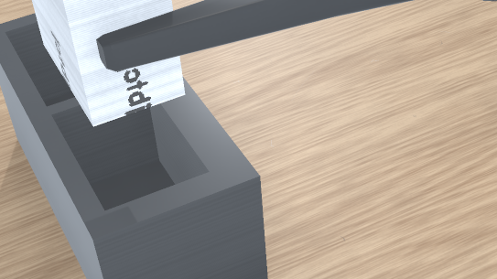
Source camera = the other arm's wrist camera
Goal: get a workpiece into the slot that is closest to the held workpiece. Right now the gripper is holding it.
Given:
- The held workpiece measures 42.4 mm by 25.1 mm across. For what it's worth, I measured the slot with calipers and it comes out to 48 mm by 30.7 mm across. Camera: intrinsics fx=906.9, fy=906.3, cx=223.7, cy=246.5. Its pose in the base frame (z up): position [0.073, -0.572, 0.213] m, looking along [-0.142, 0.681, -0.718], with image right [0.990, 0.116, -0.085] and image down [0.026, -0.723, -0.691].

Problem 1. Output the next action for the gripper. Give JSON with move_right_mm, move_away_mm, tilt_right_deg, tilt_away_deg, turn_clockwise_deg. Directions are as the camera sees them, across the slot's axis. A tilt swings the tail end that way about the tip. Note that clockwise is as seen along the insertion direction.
{"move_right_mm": 0.0, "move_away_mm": 0.0, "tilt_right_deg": 0, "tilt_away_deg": 0, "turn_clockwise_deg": 0}

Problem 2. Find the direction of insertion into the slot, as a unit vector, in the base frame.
[0.00, 0.00, -1.00]

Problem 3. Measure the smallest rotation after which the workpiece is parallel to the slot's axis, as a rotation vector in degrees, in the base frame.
[0, 0, 0]

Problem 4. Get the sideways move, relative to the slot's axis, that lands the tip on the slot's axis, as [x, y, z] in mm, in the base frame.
[0.0, 0.0, 0.0]

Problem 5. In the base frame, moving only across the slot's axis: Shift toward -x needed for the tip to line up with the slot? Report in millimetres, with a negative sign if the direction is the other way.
0.0

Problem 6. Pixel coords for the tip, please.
(111, 68)

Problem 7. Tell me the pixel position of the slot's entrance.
(126, 142)

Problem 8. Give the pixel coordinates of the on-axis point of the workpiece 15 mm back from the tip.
(101, 20)

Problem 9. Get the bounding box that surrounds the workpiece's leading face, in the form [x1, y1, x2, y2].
[43, 18, 185, 126]

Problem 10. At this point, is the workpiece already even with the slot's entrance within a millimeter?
no

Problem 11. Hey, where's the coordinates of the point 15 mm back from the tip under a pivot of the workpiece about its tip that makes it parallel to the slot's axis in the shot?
(101, 20)

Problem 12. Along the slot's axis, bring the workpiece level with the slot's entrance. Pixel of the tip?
(126, 142)
